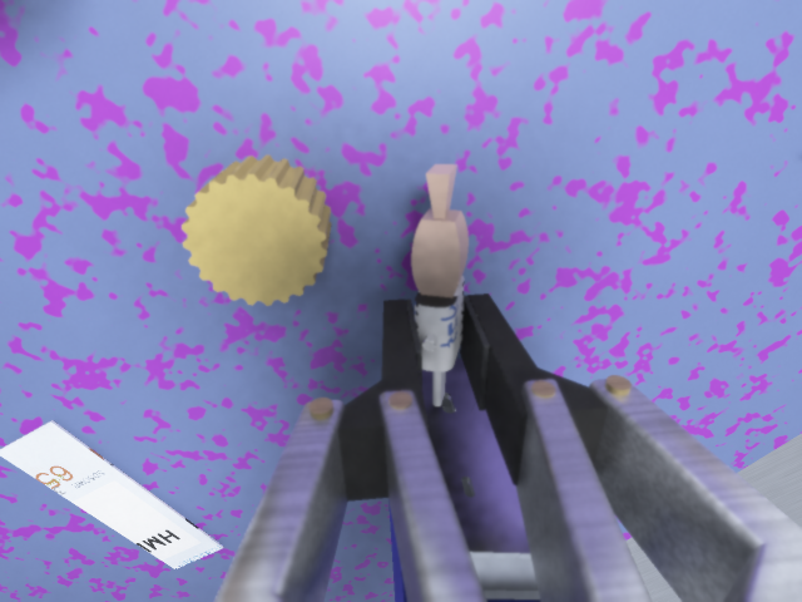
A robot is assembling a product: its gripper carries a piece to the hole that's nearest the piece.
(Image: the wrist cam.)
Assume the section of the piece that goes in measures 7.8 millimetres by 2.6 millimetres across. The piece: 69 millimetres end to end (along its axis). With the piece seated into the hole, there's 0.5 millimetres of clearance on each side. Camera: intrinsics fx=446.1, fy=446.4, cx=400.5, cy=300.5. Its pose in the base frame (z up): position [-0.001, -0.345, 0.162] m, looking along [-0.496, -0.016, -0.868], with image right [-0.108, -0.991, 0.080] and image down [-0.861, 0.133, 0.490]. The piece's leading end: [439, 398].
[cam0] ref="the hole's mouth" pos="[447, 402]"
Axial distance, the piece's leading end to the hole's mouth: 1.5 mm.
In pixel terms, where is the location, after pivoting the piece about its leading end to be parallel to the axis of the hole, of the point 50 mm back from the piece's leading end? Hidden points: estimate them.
[479, 248]

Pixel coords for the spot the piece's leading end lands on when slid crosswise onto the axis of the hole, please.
[448, 399]

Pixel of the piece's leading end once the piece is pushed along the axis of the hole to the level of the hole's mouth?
[438, 402]

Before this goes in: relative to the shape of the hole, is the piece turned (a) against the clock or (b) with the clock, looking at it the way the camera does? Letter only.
b

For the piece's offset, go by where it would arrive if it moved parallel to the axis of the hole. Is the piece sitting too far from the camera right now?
No

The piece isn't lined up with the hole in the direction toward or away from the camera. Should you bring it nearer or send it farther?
Farther

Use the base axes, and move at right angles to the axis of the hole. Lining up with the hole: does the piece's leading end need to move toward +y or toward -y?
-y

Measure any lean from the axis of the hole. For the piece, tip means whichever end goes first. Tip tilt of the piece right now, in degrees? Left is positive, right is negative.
-11°

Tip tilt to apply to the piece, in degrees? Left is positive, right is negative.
+11°

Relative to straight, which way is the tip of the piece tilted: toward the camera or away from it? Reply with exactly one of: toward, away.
away

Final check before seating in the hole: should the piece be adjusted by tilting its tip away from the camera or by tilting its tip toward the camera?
It should be adjusted by tilting its tip 3° toward the camera.

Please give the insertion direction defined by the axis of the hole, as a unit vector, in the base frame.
[-0.96, 0.27, 0.00]

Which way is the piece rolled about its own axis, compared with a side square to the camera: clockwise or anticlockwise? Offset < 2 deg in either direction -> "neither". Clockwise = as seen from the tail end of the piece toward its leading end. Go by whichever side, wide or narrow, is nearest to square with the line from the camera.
Clockwise

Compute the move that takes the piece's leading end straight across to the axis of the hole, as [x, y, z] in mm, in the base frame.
[-0.8, -2.9, -0.1]

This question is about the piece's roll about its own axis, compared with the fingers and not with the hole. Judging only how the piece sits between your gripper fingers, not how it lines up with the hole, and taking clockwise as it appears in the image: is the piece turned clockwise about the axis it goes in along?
Yes

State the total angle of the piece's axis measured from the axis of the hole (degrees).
11 deg
